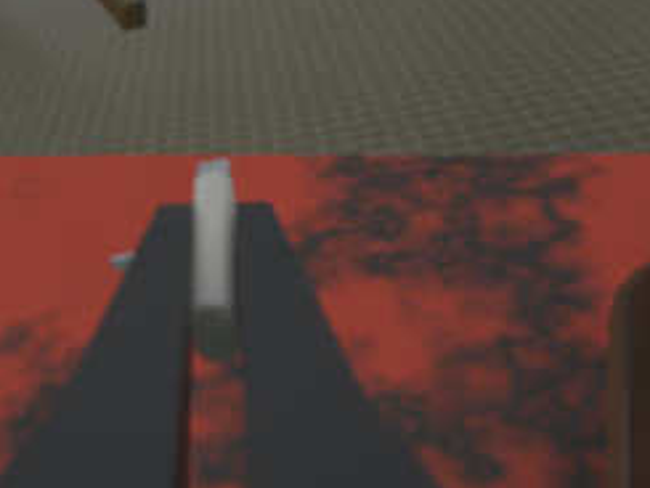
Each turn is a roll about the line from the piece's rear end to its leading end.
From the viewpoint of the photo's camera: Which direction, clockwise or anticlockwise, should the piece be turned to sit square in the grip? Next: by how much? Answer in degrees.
9.3° clockwise
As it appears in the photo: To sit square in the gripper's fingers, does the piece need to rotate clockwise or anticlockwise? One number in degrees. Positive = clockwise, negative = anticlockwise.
+9.3
